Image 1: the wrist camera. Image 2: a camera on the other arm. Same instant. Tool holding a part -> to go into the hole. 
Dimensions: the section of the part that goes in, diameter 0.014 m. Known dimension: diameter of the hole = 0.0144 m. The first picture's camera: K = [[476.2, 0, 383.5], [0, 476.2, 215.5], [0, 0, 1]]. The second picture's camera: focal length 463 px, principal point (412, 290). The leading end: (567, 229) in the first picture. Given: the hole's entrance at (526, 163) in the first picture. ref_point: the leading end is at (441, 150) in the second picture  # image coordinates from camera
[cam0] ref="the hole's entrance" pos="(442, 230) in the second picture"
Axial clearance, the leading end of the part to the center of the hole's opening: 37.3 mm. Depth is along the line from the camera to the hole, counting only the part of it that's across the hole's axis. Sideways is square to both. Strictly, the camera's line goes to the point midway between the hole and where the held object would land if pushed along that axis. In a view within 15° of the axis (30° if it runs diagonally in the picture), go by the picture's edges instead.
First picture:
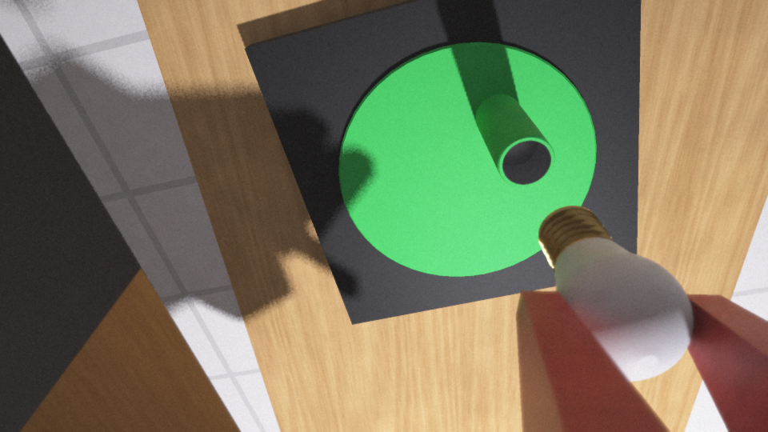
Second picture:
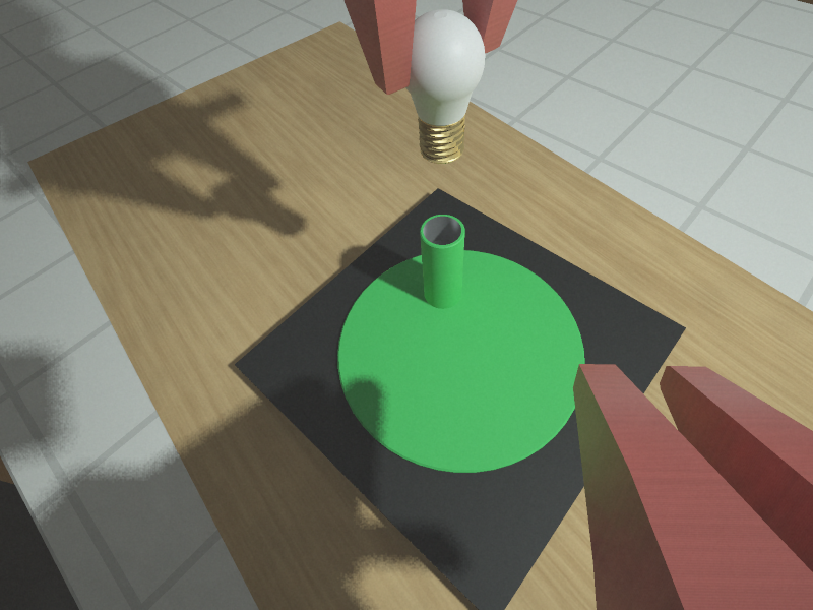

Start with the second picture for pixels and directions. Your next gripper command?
It's lined up and straight, so guide it straight in.
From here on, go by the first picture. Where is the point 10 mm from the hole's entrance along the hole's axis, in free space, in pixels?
(535, 177)
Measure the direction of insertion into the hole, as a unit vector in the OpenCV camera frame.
[0.01, -0.51, 0.86]
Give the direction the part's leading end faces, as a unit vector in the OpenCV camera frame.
[0.01, -0.51, 0.86]
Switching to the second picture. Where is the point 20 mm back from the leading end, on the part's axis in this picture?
(441, 90)
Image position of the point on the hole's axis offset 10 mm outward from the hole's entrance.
(442, 211)
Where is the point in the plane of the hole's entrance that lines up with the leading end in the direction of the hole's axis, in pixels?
(442, 230)
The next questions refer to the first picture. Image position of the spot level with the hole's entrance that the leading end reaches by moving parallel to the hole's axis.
(526, 163)
